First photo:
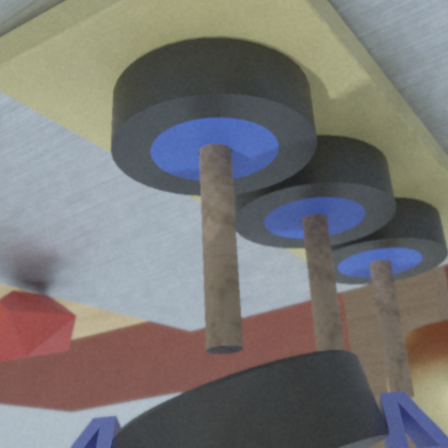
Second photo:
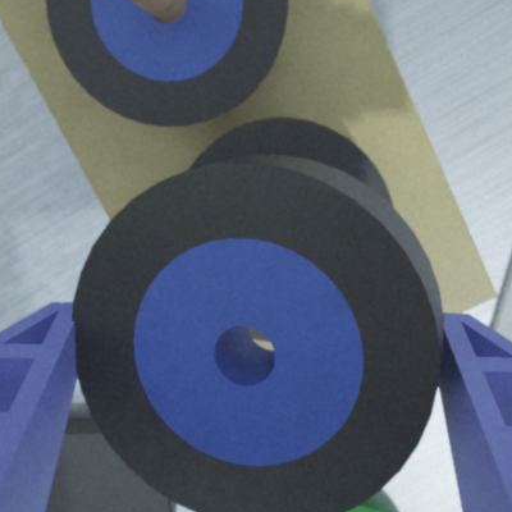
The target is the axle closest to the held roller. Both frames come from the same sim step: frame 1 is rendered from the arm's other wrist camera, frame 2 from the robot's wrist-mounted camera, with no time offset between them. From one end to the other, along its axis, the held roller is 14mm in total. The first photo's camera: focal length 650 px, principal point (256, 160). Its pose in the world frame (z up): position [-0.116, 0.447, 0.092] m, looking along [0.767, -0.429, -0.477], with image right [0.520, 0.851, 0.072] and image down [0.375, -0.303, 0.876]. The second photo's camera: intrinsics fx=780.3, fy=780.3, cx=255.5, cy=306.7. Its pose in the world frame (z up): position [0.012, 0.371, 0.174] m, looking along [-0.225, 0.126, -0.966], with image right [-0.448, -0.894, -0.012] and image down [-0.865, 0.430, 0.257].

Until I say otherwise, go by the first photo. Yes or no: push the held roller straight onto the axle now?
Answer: No. Tilt the held roller's rear end 14° left, pivoting on its leading end. Move the held roller 2 mm left and 3 mm to the far side. Then push it straight on.
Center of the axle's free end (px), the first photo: (224, 349)
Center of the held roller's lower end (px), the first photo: (238, 398)
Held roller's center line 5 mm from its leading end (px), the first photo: (246, 427)
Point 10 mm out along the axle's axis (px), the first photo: (227, 406)
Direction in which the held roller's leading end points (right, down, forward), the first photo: [-0.32, -0.82, 0.47]
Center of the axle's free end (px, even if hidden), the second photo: (288, 284)
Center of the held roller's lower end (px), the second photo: (272, 323)
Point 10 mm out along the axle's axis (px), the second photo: (290, 301)
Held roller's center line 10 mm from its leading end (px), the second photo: (253, 346)
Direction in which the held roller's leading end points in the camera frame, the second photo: [0.26, -0.25, 0.93]
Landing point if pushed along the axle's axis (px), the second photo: (272, 306)
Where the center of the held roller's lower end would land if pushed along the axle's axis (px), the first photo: (235, 344)
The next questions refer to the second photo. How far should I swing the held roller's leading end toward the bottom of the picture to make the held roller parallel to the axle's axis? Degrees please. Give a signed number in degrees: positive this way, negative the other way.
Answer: 0
